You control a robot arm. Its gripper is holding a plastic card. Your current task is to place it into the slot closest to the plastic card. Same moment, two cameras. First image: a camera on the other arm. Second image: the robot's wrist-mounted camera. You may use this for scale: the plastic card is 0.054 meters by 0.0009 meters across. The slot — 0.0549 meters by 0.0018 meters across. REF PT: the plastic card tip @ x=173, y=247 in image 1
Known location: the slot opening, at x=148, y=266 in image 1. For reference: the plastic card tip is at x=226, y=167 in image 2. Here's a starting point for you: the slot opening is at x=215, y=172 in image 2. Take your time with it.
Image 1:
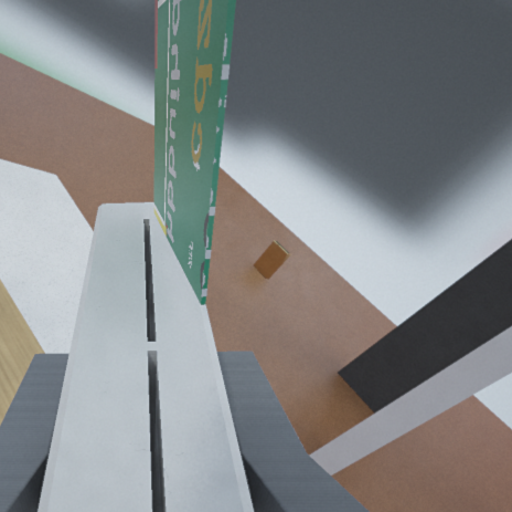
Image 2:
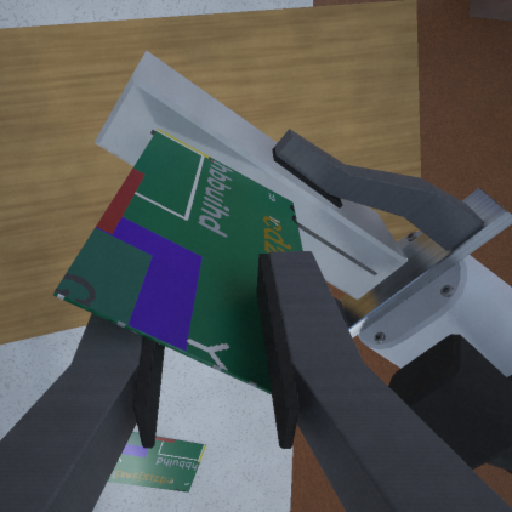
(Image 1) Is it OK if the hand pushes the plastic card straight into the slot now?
No. Tilt the plastic card's tail end 6° towards the camera, pivoting on its tip. Twist it 7° clockwise, as seen from its tail end. Shift the plastic card 5.8 mm left. Then slide it straight in.

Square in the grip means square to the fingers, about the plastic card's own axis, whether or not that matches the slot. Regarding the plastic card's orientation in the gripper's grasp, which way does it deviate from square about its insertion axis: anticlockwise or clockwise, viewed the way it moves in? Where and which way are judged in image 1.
Clockwise

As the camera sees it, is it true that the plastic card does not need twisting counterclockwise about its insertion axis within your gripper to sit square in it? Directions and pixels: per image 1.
No

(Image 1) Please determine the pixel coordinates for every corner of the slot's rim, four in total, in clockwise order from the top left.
x=143, y=220, x=149, y=219, x=156, y=339, x=147, y=339

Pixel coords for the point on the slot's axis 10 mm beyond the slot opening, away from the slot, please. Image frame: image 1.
x=148, y=228

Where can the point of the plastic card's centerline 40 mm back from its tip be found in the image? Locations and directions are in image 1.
x=181, y=30

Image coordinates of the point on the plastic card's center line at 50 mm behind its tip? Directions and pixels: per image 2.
x=217, y=245

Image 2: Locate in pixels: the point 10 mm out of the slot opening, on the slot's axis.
x=216, y=185

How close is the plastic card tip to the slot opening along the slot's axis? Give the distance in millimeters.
5.1 mm

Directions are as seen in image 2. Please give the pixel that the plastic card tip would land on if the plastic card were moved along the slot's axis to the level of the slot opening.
x=226, y=160

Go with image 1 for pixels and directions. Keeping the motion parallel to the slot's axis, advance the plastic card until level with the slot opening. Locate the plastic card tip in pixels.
x=172, y=266
